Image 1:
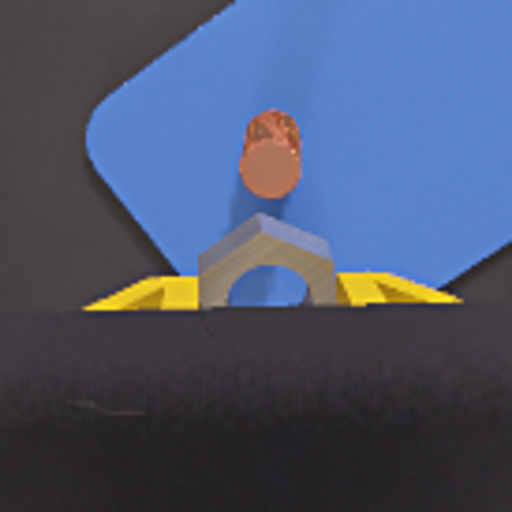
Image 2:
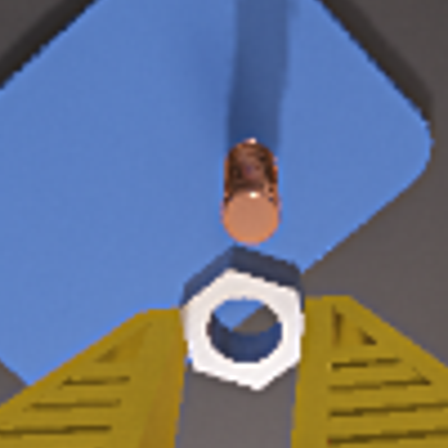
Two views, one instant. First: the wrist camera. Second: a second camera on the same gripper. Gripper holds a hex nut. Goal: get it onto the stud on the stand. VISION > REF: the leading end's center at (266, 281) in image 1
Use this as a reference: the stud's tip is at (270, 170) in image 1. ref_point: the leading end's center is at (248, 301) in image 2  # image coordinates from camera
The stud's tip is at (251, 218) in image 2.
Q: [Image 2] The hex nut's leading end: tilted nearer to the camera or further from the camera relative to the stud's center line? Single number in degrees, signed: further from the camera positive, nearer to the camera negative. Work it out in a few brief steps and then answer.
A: Leading end at (248, 301)
10 mm back along its center line: (242, 345)
If it were straight, that would be at (248, 344)
The difference has a component of 1.0 px further from the camera
At about 8.32 px/mm, that's 1.0 / 8.32 = 0.1 mm
Its rear end leans asin(0.1 / 10) = 1° that way, so its leading end points nearer to the camera
So: -1
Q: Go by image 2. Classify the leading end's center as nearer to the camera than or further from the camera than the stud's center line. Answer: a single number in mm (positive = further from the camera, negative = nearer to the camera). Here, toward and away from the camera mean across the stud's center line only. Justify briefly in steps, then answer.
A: Image 2: leading end at (248, 301), stud at (251, 218)
Image 1: leading end at (266, 281), stud at (270, 170)
Let g be the gap along the axis, d the offset away from image 2's camera, and s the offset to the right in image 2
s ≈ -0.5 mm
In image 2 it looks 9.3 mm out along the axis: 0.4 g + 0.92 d = 9.3
In image 1 it looks 11.1 mm out along the axis: 0.25 g - 0.97 d - 0.02 s = 11.1
Solving: g = 31.1 mm, d = -3.4 mm
So: -3.4
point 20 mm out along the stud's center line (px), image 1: (267, 215)
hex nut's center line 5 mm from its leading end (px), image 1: (268, 299)
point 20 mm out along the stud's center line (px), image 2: (252, 284)
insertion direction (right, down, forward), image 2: [-0.05, -0.34, 0.94]
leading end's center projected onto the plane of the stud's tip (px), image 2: (247, 194)
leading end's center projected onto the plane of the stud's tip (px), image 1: (271, 197)
